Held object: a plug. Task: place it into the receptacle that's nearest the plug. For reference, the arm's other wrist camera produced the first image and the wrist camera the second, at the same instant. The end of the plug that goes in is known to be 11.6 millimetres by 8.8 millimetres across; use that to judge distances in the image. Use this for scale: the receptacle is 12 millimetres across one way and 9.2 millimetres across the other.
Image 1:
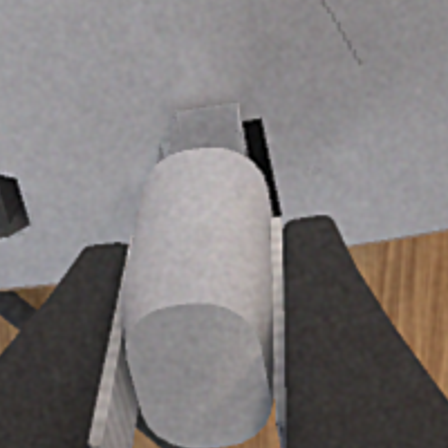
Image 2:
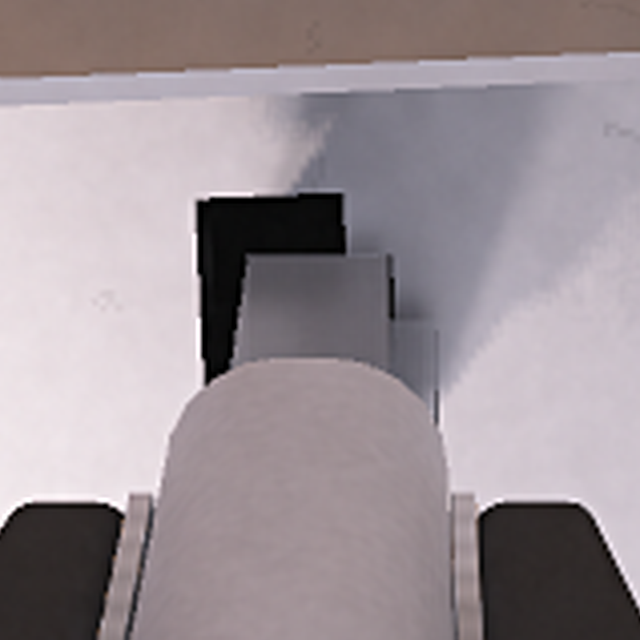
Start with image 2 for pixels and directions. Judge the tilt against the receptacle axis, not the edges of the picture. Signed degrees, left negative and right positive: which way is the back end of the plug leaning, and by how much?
-3°
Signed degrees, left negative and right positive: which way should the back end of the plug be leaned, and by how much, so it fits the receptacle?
+3°
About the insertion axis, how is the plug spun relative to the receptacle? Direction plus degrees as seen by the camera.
CW 2°
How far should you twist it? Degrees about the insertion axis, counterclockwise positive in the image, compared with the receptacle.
+2
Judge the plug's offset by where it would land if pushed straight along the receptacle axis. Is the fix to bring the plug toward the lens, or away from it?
Toward the lens, 3 mm.
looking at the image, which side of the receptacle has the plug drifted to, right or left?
right
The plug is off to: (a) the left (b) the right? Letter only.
b
